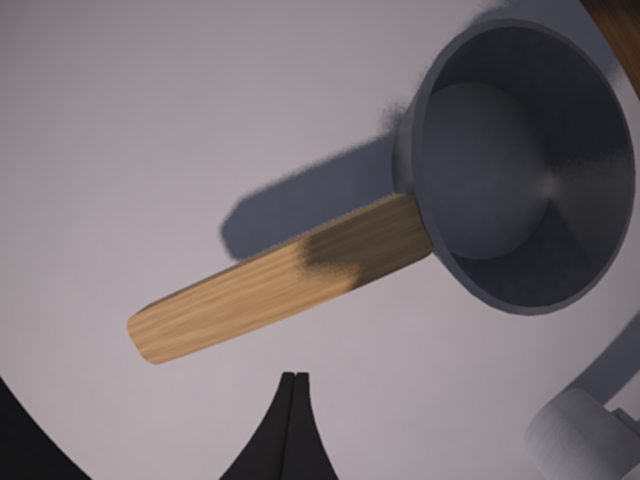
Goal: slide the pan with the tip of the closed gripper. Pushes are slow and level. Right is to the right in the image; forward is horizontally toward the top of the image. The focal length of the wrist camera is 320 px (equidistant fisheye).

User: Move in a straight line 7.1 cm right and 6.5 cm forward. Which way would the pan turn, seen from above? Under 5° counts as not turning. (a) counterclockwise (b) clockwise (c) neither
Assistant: c

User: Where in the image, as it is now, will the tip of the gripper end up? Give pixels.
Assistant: (498, 211)
